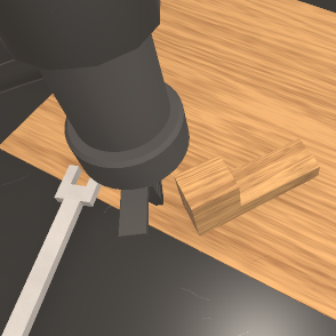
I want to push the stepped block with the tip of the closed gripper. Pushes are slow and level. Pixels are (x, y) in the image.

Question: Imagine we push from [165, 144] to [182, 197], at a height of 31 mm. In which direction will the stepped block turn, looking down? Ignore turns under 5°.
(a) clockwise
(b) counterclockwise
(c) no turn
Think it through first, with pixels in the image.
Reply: In the image, it goes mostly down.
The center of mass is at [235, 187]. Projected to the push's height, it's at [235, 179].
The push's line passes left of the center of mass.
Pushing down, left of the center of mass, turns it counterclockwise.
Answer: b
